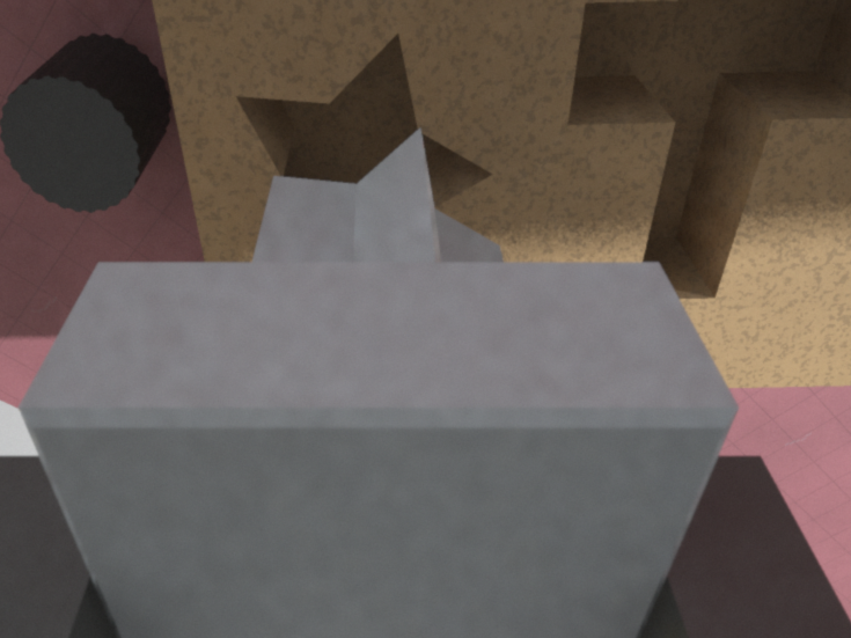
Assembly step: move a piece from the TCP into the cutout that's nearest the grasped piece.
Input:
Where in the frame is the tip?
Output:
[378, 245]

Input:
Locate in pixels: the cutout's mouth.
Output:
[357, 177]

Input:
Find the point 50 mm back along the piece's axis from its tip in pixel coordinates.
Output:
[378, 462]

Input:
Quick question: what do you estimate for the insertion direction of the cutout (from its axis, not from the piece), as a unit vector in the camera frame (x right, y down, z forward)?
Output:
[0.00, -0.67, 0.74]

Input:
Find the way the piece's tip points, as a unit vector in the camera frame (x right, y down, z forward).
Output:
[0.00, -0.68, 0.73]

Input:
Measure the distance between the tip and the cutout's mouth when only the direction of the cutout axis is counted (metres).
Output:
0.0162 m

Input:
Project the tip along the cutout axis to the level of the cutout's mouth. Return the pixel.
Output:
[378, 202]

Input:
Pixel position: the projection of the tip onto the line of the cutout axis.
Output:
[355, 219]

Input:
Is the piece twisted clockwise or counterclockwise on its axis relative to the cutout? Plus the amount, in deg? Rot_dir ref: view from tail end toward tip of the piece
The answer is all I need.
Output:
Clockwise, 1°

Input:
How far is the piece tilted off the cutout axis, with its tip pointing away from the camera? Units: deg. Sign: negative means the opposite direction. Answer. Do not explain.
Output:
-1

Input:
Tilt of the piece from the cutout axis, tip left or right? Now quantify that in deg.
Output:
0°

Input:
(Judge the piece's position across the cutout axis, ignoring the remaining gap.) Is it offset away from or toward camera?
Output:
Away

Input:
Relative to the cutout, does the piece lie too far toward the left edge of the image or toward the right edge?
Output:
It lies too far toward the right edge.

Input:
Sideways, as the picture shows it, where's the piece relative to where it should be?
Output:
Too far right
